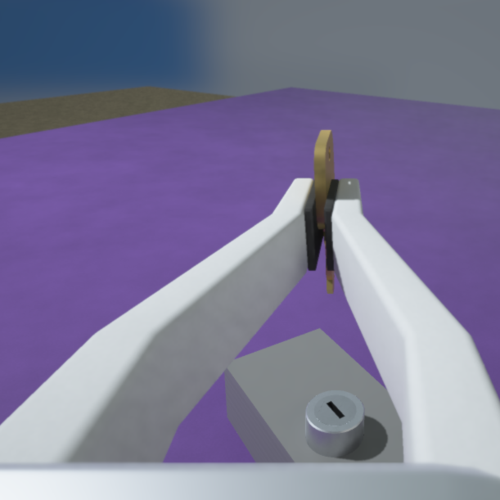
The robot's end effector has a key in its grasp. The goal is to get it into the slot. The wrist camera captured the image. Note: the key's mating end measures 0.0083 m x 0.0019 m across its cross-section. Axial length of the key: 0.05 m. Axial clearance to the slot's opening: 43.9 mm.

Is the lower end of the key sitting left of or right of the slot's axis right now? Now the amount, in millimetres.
3 mm left
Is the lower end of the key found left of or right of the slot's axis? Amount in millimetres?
3 mm left
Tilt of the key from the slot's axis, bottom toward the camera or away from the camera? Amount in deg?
4° away
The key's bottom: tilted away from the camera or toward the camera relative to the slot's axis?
away
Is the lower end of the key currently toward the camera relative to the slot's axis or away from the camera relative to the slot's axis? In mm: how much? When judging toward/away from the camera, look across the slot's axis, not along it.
3 mm away
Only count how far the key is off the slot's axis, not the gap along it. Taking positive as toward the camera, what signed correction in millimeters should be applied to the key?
+3 mm
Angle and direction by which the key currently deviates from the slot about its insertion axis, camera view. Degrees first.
38° clockwise
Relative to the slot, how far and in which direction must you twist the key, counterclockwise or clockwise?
Twist it 38° counterclockwise.
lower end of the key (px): (330, 291)
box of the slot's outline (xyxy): [325, 401, 345, 418]
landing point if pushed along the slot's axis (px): (328, 402)
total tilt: 5°
